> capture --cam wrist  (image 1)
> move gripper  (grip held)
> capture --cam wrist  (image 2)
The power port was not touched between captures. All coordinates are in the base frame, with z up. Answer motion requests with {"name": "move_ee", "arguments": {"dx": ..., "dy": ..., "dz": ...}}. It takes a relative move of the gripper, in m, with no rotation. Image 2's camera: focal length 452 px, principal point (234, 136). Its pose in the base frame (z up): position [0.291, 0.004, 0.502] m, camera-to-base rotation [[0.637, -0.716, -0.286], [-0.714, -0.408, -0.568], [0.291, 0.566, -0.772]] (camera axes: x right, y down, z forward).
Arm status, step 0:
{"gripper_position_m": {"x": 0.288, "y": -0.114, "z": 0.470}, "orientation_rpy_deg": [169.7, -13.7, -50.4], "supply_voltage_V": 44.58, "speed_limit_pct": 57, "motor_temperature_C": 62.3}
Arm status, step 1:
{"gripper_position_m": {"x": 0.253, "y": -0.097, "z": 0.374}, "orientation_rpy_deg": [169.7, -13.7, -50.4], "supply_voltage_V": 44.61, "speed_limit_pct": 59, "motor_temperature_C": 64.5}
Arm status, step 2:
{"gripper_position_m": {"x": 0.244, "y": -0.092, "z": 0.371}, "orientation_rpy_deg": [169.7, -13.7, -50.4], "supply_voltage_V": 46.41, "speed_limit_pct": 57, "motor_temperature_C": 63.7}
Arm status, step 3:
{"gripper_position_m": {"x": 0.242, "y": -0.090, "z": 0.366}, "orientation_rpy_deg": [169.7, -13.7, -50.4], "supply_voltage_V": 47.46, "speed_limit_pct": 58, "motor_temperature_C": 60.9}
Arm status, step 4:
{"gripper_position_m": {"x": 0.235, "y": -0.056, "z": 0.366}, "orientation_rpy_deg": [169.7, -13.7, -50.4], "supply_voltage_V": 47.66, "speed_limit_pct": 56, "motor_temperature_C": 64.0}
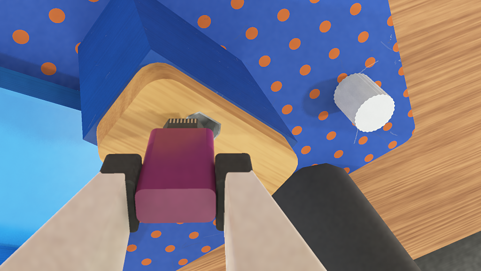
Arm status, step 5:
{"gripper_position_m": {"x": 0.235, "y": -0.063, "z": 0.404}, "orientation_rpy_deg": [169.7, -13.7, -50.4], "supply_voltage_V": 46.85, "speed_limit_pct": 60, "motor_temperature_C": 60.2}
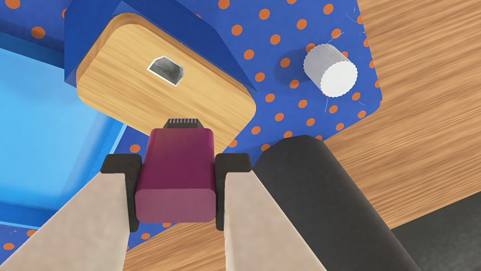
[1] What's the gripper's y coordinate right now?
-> -0.063
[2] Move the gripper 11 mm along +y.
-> {"name": "move_ee", "arguments": {"dx": 0.000, "dy": 0.011, "dz": 0.000}}
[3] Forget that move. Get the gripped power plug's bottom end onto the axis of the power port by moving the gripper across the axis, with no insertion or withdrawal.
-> {"name": "move_ee", "arguments": {"dx": 0.002, "dy": -0.001, "dz": 0.000}}
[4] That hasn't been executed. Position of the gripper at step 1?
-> {"x": 0.253, "y": -0.097, "z": 0.374}
